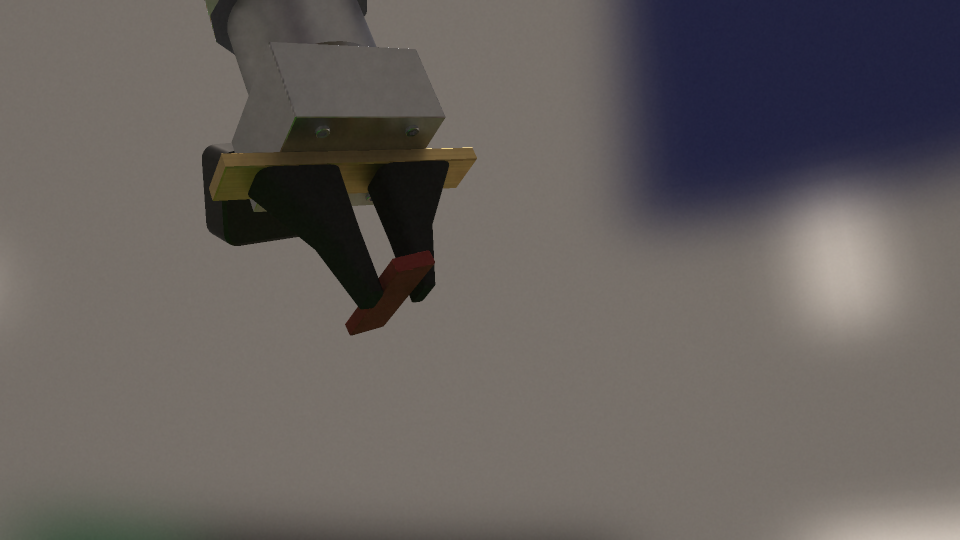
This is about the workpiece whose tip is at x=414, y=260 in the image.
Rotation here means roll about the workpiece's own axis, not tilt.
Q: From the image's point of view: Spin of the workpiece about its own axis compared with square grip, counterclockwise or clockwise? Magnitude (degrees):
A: Counterclockwise, 6 degrees

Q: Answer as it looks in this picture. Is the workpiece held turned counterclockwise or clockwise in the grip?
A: Counterclockwise

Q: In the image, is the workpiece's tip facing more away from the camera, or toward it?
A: Toward
